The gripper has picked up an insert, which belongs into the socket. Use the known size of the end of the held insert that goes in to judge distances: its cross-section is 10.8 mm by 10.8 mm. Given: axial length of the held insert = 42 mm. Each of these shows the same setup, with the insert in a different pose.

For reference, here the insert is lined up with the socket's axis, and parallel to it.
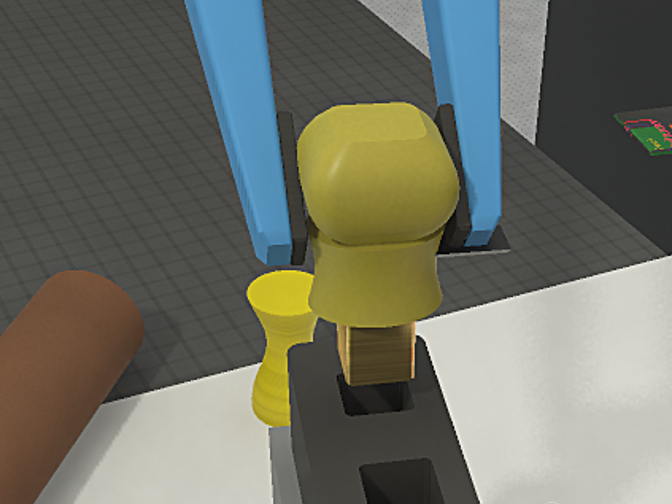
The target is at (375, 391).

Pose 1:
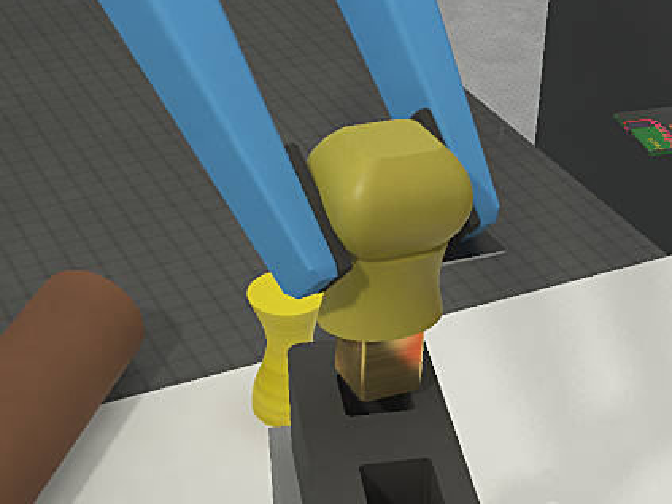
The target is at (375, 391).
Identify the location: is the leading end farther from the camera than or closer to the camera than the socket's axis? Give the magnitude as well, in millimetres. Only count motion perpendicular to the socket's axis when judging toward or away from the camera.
Farther, 1.5 mm
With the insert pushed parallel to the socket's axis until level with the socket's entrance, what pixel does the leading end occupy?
(377, 385)

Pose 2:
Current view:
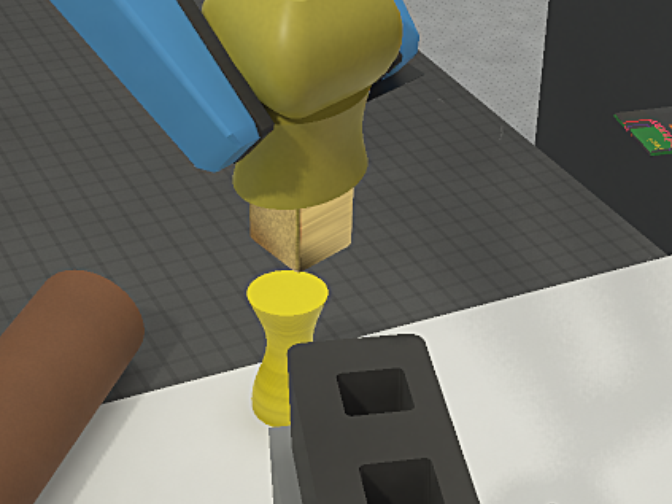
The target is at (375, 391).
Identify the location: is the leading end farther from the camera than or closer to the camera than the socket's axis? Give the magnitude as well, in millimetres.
Closer, 1.7 mm
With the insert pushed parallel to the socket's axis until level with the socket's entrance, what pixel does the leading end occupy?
(306, 398)

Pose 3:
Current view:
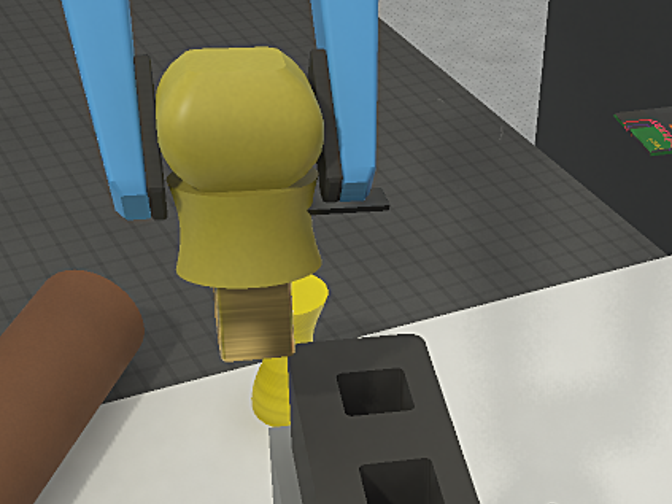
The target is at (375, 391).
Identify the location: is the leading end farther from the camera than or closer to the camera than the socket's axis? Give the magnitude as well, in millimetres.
Closer, 6.7 mm
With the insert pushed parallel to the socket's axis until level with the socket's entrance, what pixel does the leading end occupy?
(260, 420)

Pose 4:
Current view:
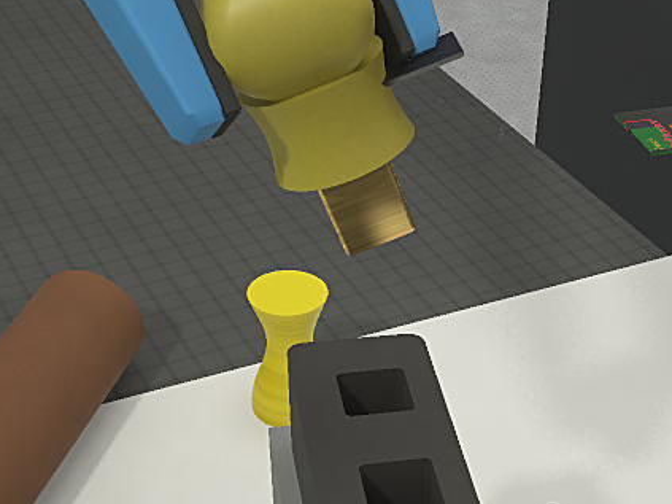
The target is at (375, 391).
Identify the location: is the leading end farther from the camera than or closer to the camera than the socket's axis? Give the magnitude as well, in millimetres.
0.0 mm
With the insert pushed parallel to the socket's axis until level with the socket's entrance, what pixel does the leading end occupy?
(375, 391)

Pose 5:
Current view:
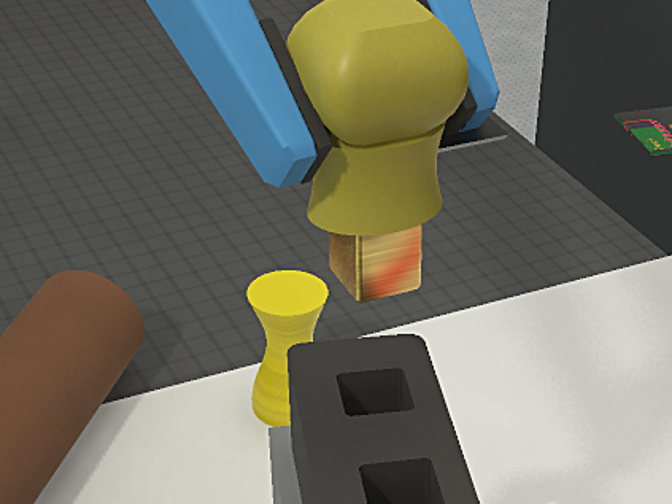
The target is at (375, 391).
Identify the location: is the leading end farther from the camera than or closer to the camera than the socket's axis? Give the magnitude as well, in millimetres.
Farther, 1.7 mm
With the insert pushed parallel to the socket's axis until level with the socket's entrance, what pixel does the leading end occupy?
(374, 385)

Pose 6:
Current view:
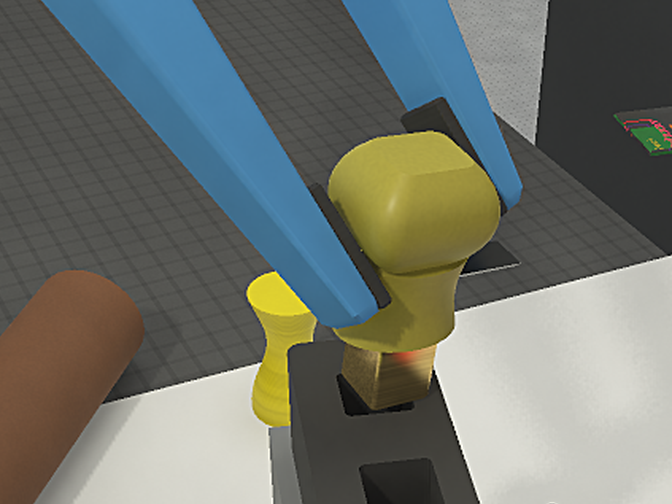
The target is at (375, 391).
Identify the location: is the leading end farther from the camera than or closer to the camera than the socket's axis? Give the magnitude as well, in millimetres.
Farther, 0.4 mm
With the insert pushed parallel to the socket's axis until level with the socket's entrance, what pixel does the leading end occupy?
(384, 390)

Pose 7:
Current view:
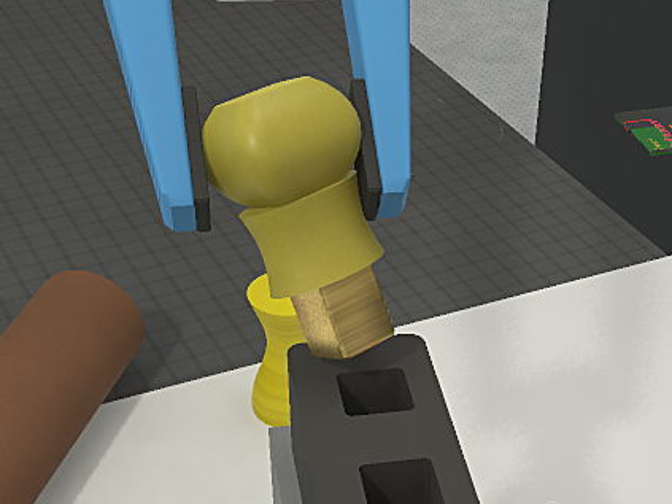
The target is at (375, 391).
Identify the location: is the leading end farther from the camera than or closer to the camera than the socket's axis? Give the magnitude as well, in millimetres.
Farther, 5.7 mm
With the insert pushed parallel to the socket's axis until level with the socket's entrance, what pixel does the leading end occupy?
(354, 370)
